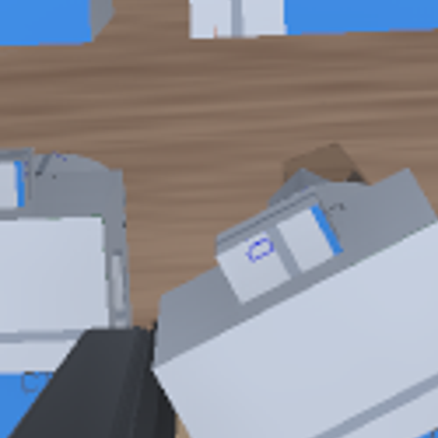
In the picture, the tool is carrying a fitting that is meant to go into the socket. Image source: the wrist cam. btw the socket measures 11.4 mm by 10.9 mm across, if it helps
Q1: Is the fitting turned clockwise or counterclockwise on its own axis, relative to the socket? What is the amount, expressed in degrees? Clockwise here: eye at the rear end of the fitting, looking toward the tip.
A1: 25° counterclockwise
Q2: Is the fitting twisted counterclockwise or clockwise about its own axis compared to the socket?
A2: counterclockwise
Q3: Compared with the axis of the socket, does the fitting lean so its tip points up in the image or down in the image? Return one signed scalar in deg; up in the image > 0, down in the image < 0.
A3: -1
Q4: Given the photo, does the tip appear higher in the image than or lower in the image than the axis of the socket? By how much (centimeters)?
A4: 0.00 cm
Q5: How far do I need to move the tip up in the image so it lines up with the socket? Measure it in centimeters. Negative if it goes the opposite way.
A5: 0.00
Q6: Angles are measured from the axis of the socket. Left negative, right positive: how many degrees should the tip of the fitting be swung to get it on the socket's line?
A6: 3°
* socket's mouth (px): x=323, y=189
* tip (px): x=307, y=205
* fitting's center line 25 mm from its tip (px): x=321, y=261
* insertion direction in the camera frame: [0.00, -0.16, 0.99]
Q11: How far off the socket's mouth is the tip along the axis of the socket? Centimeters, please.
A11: Can't tell exactly from nearly end-on: about 0.00 to 2.00 cm. A look from the side would help.
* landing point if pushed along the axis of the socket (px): x=306, y=189
